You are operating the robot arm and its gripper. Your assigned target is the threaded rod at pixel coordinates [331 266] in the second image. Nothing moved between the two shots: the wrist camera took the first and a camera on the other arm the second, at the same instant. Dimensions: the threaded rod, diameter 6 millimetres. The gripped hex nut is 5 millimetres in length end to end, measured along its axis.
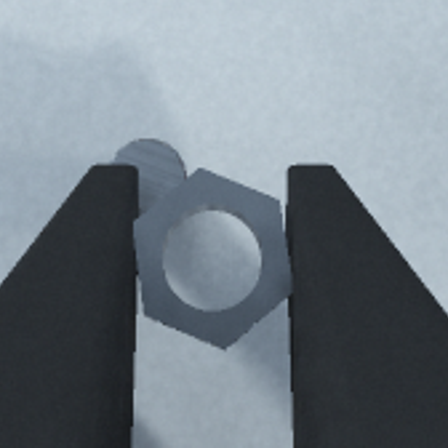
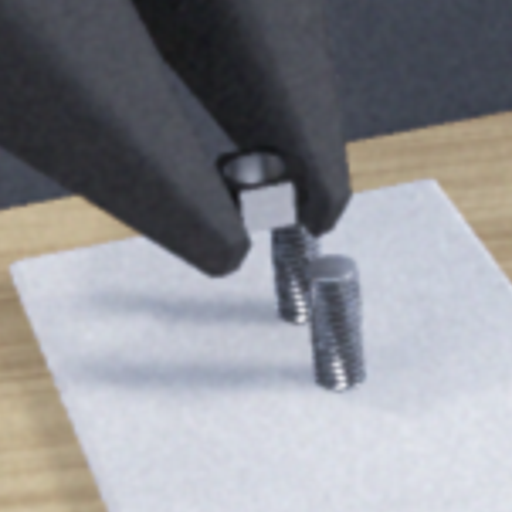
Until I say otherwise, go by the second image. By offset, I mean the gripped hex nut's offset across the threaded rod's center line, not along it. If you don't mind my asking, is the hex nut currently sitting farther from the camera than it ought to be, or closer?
farther

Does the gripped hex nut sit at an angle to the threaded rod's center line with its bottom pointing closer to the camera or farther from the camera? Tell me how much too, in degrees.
0.0 degrees

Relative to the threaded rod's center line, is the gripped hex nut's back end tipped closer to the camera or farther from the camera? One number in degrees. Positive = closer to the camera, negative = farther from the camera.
0.0

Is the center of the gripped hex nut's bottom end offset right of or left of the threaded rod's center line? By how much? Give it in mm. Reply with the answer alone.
7 mm left

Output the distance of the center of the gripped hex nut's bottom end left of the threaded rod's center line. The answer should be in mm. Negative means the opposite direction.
7
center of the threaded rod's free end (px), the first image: (145, 179)
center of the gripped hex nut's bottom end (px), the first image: (212, 261)
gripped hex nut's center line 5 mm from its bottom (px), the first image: (212, 256)
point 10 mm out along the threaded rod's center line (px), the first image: (140, 163)
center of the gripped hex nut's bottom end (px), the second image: (259, 210)
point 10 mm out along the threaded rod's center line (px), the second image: (324, 184)
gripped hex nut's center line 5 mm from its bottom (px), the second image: (255, 169)
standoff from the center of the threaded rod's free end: 6 mm
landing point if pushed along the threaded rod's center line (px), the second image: (264, 261)
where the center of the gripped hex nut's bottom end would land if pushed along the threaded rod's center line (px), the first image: (212, 267)
